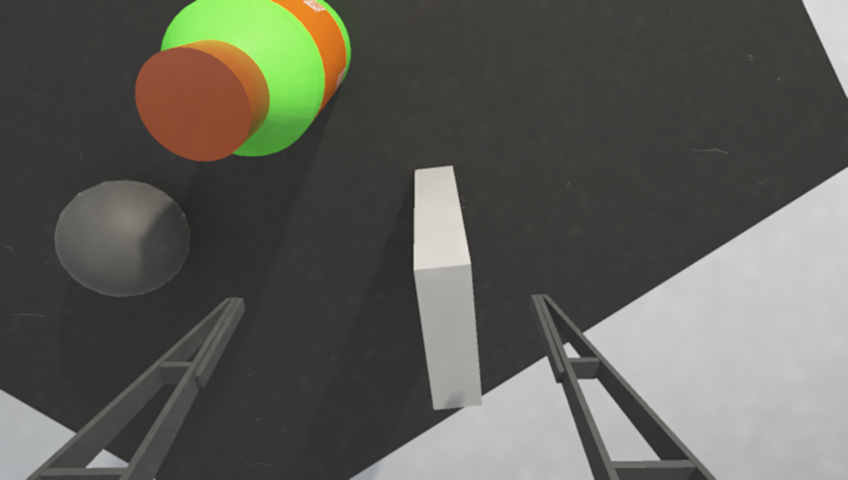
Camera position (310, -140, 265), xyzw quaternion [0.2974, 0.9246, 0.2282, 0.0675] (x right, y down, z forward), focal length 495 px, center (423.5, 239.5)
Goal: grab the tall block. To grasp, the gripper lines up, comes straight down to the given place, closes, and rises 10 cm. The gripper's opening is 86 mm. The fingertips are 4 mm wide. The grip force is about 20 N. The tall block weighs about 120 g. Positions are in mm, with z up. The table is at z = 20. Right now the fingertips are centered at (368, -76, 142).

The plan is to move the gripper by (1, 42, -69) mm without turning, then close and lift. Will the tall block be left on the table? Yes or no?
No

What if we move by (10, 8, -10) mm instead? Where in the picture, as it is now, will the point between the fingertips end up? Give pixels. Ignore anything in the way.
(380, 316)

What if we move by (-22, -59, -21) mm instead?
(325, 80)

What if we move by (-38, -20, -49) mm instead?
(446, 132)

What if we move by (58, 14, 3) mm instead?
(275, 420)
